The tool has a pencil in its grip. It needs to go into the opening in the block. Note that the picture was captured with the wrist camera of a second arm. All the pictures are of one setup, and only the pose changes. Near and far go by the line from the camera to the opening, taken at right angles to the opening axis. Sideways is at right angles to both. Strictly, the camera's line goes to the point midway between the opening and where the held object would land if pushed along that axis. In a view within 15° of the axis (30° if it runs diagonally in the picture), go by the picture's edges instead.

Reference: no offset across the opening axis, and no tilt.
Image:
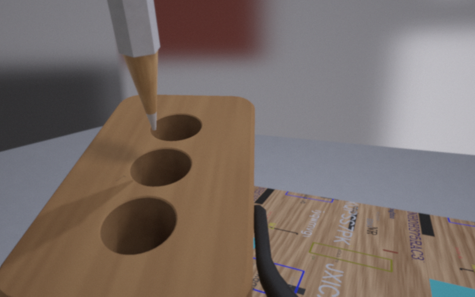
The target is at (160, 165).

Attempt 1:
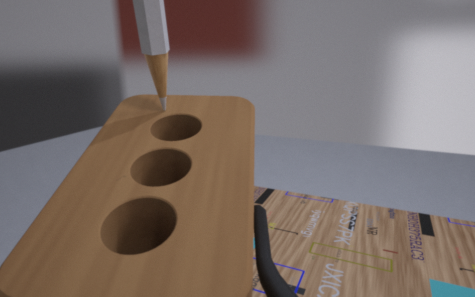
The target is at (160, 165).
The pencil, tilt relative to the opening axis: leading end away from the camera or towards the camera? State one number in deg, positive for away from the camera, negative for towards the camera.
-4
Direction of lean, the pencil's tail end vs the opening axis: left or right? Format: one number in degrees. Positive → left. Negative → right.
0
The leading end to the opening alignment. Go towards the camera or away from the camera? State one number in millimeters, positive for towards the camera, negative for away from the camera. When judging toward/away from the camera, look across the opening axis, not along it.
27.9
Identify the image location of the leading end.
(164, 109)

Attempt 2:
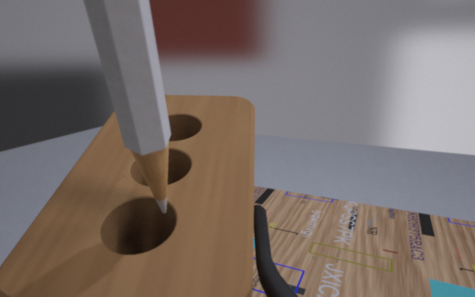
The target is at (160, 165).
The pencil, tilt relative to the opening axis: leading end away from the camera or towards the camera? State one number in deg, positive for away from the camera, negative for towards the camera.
2
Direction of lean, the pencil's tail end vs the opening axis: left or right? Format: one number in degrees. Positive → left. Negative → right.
1
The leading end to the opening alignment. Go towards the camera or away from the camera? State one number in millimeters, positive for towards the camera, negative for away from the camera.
-16.4
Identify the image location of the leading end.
(164, 211)

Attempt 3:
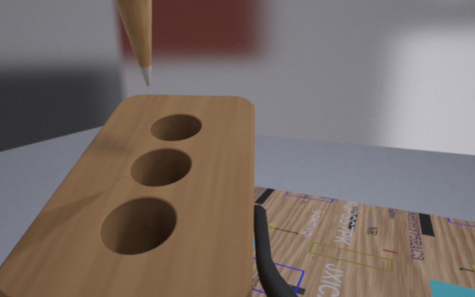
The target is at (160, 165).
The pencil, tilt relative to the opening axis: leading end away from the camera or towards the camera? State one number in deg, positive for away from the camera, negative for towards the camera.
0
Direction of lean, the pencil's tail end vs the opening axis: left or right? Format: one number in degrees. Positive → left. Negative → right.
0
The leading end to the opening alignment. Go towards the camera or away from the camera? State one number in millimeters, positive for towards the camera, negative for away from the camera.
1.7
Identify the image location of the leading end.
(148, 85)

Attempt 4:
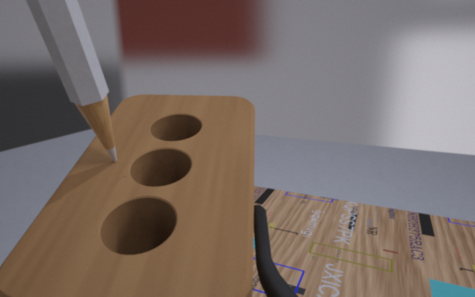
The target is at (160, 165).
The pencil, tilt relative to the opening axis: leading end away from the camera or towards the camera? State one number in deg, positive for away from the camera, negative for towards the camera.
1
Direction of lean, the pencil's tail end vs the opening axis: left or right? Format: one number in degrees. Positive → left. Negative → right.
4
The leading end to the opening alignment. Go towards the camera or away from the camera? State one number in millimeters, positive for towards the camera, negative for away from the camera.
5.9
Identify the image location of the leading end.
(115, 160)

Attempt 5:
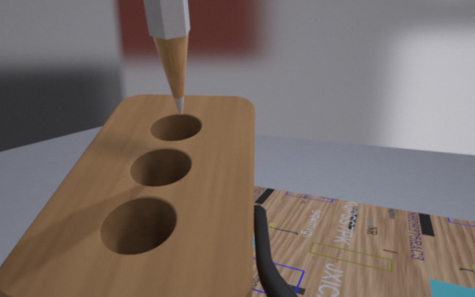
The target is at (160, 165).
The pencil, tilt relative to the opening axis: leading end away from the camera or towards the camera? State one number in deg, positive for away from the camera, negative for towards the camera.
3
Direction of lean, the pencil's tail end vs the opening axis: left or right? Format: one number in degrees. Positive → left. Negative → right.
1
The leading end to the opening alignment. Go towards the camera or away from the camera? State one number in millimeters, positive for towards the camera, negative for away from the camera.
0.0
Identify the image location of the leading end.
(180, 113)
